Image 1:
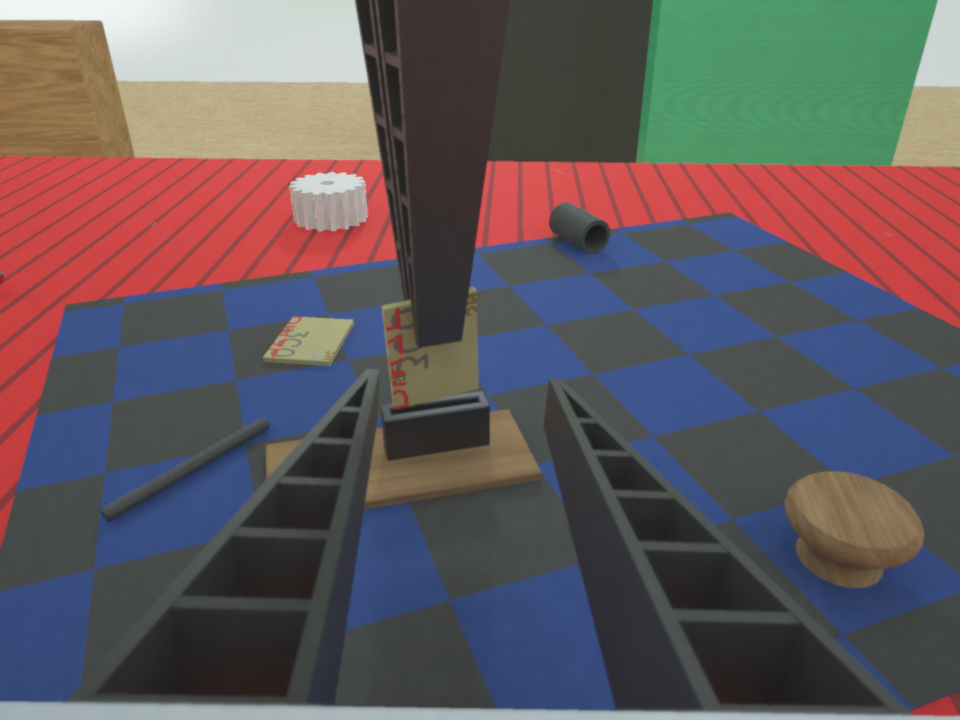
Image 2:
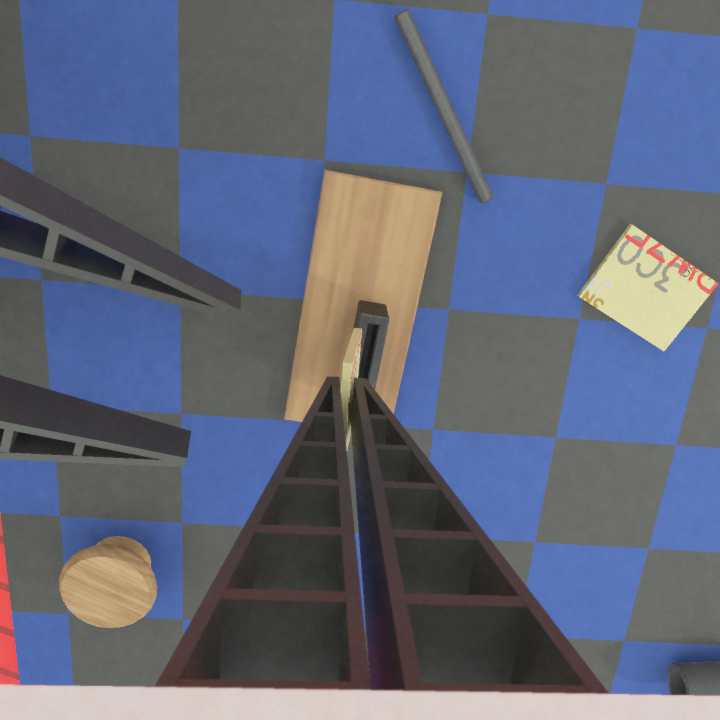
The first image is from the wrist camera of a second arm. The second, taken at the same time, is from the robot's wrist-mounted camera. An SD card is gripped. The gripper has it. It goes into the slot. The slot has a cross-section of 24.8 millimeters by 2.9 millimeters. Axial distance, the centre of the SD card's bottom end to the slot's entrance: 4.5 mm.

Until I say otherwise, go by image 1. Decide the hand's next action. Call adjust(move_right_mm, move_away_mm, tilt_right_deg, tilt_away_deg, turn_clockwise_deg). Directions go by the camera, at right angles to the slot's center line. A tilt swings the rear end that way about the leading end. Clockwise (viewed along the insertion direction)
adjust(-0.3, 2.9, 1, 6, 6)
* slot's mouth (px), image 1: (435, 405)
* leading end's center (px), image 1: (436, 397)
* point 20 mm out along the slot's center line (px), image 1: (432, 342)
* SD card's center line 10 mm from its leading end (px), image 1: (434, 368)
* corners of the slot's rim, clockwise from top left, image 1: (390, 408), (476, 396), (479, 401), (392, 414)
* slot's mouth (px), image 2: (364, 368)
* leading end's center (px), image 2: (354, 371)
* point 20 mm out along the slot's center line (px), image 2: (367, 397)
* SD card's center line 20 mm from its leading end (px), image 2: (348, 397)
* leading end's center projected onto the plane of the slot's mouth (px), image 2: (354, 365)
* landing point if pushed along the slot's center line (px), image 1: (436, 410)
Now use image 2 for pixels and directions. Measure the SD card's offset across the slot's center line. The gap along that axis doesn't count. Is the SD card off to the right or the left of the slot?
It's off to the left.
